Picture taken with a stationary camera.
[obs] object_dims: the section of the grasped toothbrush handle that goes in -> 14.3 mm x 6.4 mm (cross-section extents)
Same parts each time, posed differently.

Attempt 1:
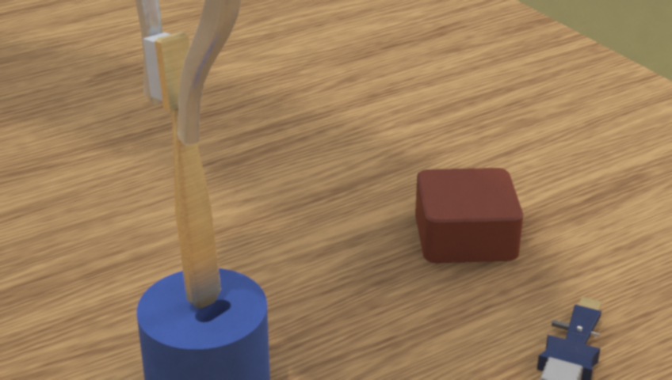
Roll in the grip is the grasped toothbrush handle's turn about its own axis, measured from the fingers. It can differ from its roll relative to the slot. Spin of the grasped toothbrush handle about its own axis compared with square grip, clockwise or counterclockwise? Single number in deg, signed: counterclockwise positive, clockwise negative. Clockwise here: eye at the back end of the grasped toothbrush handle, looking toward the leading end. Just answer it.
10
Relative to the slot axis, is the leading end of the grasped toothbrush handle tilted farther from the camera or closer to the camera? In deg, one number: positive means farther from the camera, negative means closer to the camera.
-9

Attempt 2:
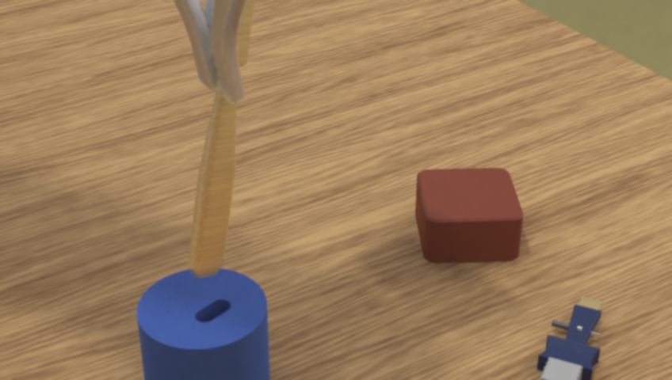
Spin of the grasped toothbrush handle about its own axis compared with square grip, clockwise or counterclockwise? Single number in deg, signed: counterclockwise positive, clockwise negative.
-2
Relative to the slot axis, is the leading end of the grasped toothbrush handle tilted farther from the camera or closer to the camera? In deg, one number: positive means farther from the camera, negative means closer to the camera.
-11

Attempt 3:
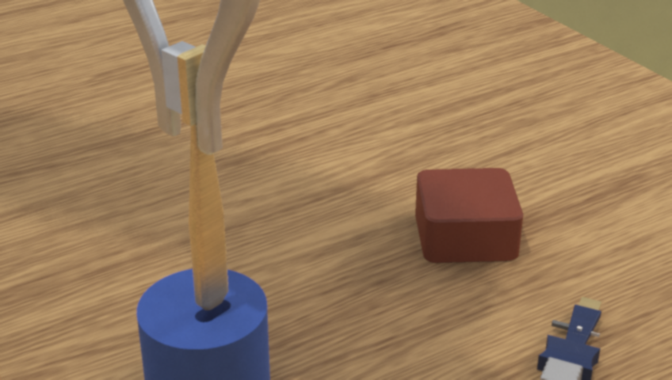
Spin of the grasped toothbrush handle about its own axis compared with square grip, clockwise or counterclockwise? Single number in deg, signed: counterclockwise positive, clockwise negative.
0
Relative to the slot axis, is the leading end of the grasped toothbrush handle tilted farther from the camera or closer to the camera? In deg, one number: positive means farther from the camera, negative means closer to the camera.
0

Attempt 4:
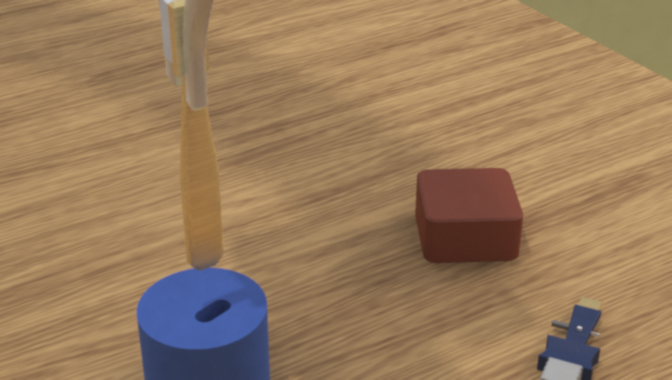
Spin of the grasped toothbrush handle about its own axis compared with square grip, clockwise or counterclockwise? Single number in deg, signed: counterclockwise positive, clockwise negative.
7
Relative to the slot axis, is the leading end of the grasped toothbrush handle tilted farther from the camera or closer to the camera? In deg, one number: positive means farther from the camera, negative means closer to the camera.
0

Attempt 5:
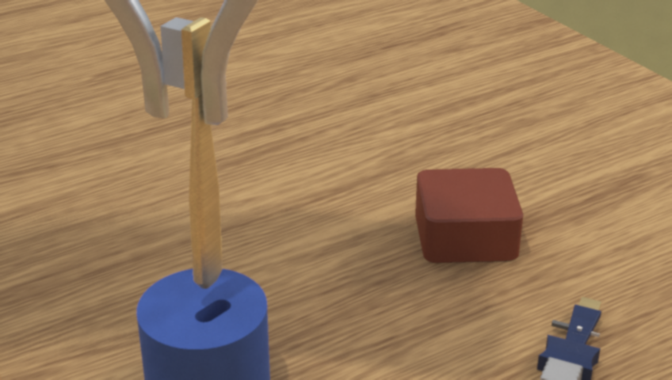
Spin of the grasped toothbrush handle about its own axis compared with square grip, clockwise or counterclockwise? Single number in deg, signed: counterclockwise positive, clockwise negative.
-14
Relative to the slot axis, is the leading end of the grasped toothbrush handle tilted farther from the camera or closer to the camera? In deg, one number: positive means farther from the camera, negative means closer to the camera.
-2

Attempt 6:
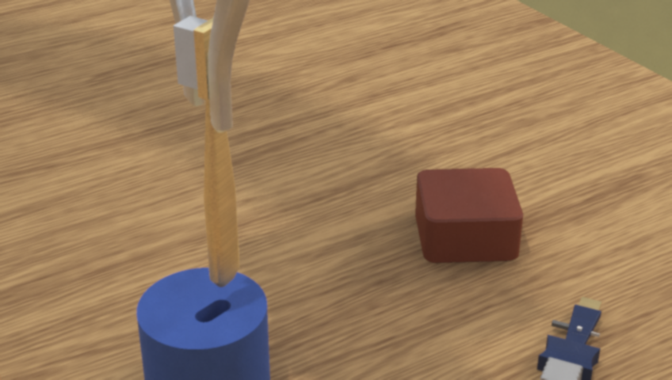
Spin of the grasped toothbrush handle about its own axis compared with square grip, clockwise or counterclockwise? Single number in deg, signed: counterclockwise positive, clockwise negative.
30
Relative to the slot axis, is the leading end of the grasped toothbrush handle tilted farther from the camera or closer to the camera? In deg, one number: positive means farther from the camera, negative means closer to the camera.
0

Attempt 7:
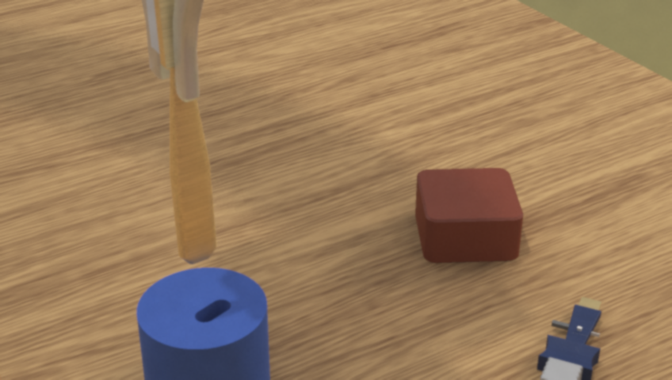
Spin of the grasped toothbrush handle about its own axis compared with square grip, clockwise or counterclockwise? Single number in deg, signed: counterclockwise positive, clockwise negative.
0
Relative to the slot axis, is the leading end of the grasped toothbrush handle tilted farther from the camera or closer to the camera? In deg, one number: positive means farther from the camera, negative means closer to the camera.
1

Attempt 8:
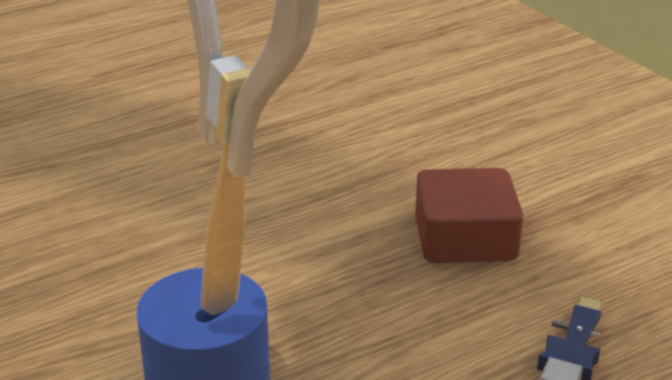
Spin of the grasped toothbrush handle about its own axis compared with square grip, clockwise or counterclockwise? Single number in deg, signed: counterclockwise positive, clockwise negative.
0
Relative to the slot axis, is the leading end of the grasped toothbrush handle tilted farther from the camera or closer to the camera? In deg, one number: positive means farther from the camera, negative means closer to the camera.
8
